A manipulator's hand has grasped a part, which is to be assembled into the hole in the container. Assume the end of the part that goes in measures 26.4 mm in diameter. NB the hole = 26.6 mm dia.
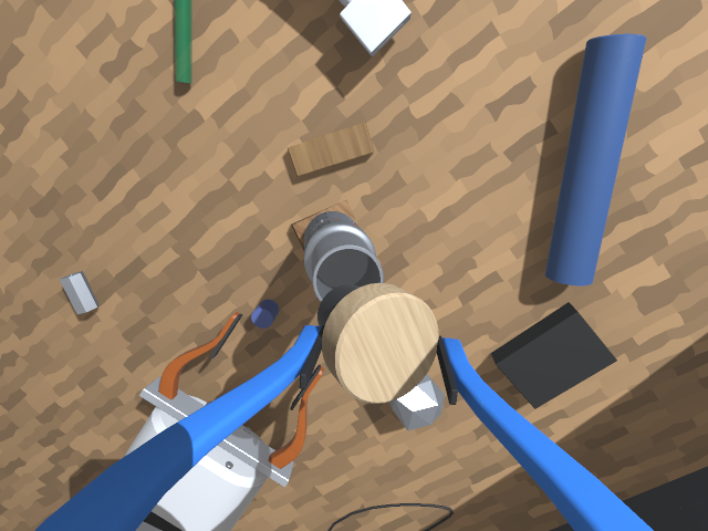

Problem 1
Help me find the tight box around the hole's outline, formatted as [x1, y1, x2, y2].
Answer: [316, 248, 380, 311]

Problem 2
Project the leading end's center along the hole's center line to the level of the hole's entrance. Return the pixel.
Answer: (342, 302)

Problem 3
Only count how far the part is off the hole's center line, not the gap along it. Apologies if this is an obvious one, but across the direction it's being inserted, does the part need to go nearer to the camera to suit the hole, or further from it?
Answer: nearer

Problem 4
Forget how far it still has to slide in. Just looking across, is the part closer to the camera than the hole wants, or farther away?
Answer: farther away

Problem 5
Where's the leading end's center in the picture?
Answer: (345, 312)

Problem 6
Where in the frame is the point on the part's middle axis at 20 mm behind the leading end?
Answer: (368, 331)

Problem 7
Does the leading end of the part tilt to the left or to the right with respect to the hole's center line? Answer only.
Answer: left

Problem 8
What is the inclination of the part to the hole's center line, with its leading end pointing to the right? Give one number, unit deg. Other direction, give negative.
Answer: -16.7

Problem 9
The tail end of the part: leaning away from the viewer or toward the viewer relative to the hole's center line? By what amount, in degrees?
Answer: away, 6.3°

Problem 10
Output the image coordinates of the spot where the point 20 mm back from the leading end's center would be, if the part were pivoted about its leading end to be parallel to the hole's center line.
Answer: (350, 332)

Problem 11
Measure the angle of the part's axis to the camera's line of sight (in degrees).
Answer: 30.6°

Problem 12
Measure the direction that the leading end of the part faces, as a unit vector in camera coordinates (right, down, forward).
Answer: [-0.41, -0.22, 0.88]

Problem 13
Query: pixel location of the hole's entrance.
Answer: (348, 280)

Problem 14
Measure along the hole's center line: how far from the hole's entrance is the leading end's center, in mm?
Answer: 12.6 mm

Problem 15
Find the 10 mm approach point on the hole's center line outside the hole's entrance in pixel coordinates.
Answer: (351, 287)
